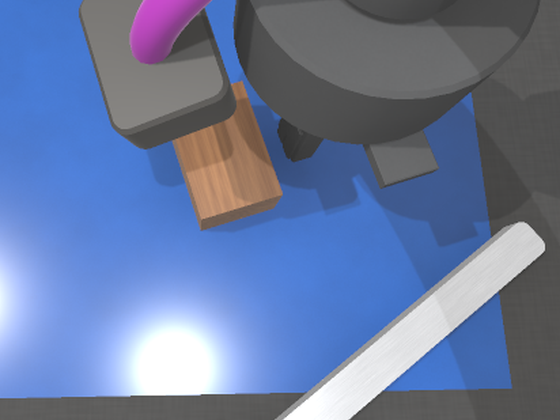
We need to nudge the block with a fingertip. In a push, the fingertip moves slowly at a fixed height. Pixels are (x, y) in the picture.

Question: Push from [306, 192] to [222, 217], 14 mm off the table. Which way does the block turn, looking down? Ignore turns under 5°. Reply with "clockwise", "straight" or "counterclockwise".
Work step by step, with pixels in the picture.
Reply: In the picture, it goes mostly left.
The center of mass is at [220, 158].
The push's line passes below the center of mass.
Pushing left, below the center of mass, turns it clockwise.
Answer: clockwise
